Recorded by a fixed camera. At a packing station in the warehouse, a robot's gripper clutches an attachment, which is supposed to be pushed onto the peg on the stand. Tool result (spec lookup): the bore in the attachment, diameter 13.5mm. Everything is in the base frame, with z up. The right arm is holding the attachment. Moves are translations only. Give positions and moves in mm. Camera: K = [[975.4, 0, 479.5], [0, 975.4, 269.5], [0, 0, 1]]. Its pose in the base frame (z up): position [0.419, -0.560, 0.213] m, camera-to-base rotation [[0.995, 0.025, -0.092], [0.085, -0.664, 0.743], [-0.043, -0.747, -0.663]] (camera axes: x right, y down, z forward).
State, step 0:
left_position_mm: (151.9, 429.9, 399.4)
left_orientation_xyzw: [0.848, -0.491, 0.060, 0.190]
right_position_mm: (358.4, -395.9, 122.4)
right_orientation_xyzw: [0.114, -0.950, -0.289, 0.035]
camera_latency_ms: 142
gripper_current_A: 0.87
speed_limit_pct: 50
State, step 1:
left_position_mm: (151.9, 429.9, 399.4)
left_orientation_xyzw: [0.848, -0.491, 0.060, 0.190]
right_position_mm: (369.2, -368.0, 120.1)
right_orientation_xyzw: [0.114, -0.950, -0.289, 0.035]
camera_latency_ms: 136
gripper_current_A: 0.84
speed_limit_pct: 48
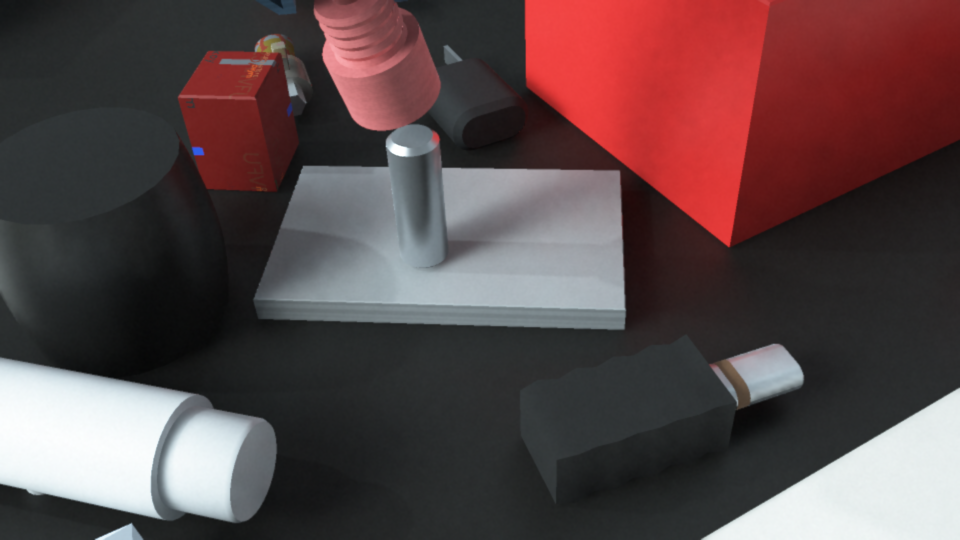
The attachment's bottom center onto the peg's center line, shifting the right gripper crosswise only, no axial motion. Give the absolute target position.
(372.4, -368.6, 120.1)
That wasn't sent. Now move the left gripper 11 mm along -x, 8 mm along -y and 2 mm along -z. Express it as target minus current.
(-11.0, -8.0, -2.0)
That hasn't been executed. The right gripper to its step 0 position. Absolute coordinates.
(358.4, -395.9, 122.4)
